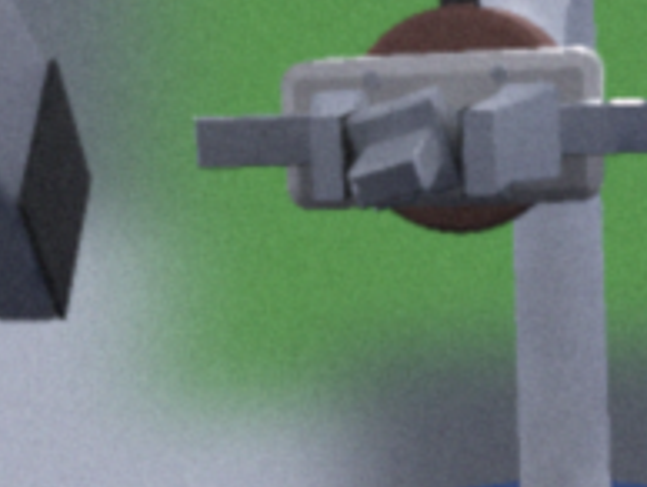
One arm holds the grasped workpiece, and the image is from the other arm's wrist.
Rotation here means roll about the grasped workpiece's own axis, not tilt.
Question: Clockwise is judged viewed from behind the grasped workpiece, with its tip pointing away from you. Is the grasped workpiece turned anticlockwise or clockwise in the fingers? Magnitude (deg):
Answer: clockwise, 15 degrees
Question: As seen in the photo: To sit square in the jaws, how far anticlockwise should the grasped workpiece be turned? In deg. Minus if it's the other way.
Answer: -15
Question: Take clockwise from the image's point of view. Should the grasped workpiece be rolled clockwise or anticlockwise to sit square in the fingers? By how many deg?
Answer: clockwise, 15 degrees
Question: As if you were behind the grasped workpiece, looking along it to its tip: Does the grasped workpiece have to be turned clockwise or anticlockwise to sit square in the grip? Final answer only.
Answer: anticlockwise
